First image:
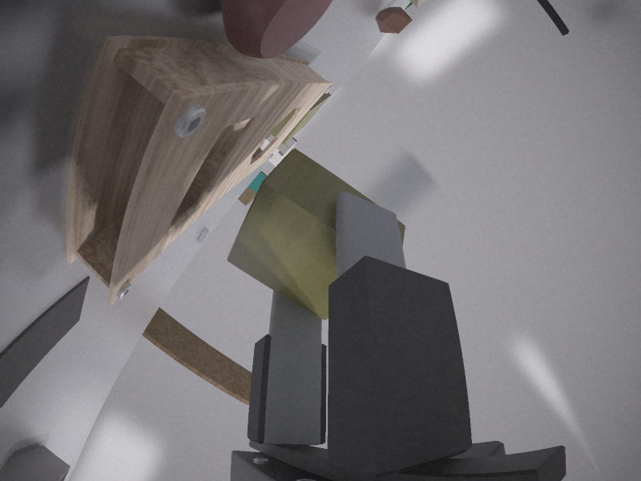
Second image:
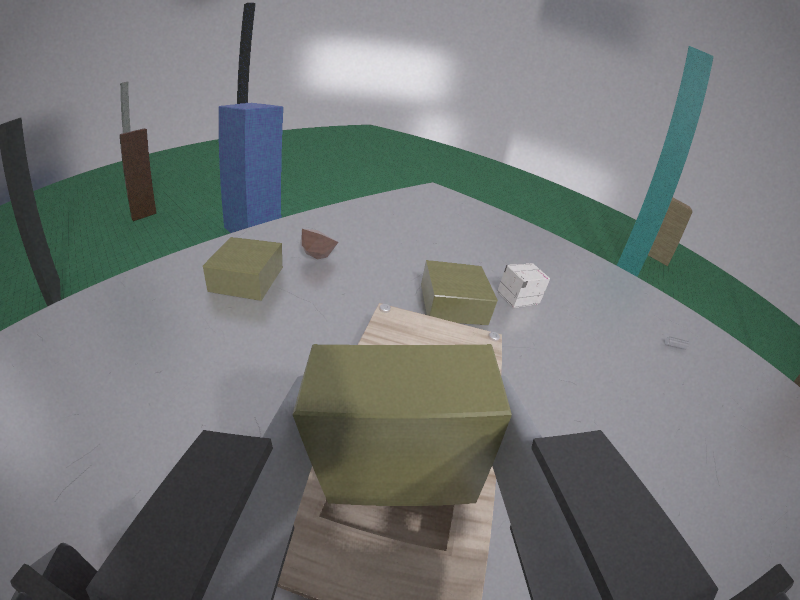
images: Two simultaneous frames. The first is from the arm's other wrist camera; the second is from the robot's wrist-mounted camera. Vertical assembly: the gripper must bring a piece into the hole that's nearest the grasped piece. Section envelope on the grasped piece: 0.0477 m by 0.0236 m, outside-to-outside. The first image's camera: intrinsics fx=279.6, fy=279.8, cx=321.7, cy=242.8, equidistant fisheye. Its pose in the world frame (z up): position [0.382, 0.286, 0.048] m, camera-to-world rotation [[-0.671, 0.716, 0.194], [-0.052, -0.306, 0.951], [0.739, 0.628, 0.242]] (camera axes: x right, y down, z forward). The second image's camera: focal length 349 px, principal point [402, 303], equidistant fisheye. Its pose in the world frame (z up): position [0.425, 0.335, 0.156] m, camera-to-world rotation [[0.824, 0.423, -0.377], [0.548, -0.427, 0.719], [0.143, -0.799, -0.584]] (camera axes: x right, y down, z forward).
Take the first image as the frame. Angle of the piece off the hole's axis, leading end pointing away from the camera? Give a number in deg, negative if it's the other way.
5
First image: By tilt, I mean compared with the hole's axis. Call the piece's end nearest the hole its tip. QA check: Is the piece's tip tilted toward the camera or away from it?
The tip is tilted 5° away from the camera.
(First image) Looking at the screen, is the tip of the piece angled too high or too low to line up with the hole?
Too low
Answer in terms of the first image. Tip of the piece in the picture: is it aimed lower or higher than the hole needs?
lower
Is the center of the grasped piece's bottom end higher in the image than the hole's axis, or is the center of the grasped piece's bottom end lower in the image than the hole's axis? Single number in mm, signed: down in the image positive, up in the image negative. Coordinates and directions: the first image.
-2.4
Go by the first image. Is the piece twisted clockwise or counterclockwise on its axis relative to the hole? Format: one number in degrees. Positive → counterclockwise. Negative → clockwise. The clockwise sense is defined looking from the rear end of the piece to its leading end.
13
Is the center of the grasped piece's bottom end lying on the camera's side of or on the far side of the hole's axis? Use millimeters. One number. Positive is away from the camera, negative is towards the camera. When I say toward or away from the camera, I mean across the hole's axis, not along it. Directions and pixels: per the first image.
3.9
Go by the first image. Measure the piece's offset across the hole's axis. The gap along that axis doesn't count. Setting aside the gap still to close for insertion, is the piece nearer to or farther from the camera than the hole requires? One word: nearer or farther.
farther
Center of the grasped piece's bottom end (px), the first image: [255, 207]
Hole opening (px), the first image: [208, 176]
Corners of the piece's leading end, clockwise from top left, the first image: [291, 149], [251, 224], [227, 258], [262, 181]
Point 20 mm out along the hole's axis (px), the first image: [250, 211]
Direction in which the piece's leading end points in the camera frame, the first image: [-0.83, -0.54, -0.16]
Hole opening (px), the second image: [390, 507]
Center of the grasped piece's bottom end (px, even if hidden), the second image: [402, 475]
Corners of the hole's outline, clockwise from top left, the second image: [340, 463], [457, 494], [447, 550], [318, 515]
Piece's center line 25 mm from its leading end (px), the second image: [402, 436]
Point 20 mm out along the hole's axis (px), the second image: [397, 487]
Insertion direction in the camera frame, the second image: [-0.14, 0.80, 0.58]
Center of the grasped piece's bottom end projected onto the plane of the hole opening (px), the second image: [394, 497]
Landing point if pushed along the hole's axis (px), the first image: [214, 173]
